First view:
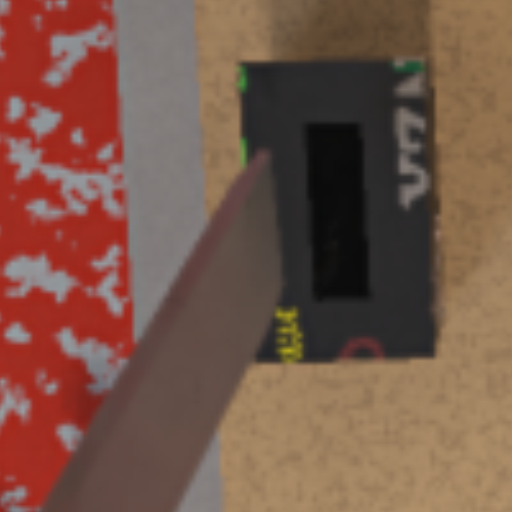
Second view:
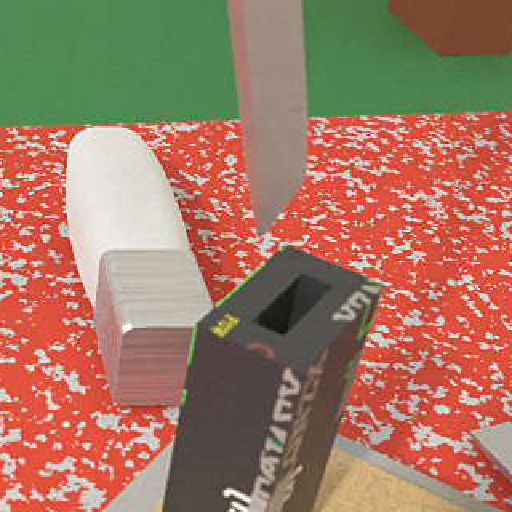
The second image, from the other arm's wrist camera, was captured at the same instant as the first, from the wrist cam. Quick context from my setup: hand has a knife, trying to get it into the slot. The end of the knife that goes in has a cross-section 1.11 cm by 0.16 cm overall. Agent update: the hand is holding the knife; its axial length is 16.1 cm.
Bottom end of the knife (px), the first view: (271, 217)
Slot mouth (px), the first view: (337, 212)
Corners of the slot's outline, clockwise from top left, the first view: (304, 123), (361, 122), (370, 299), (313, 301)
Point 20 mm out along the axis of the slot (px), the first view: (324, 225)
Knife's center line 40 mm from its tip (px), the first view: (152, 437)
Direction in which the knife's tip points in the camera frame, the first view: [0.00, -0.45, 0.89]
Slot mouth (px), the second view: (293, 303)
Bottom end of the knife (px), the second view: (282, 206)
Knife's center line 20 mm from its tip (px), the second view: (270, 52)
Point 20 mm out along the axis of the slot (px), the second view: (332, 151)
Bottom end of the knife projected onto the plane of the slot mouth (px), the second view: (263, 289)
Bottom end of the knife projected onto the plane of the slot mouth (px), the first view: (281, 210)
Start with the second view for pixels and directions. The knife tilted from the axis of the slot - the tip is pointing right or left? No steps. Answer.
Right
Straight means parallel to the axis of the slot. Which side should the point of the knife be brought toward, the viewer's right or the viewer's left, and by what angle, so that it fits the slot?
The viewer's left, 13.2°
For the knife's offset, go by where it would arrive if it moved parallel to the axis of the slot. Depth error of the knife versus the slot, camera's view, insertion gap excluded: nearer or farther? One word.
farther
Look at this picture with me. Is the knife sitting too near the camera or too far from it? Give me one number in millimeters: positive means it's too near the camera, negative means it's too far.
-1.7 mm
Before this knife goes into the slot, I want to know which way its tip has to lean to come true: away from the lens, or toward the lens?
Toward the lens
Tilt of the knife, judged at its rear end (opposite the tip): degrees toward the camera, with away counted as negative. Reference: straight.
13.9°
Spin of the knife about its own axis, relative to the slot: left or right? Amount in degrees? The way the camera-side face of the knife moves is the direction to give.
0.0°
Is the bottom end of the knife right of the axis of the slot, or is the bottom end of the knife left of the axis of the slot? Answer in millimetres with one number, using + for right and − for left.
-4.0
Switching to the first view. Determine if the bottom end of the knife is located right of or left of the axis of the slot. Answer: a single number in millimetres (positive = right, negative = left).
-4.3
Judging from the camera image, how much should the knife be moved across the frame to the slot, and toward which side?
4.3 mm toward the right
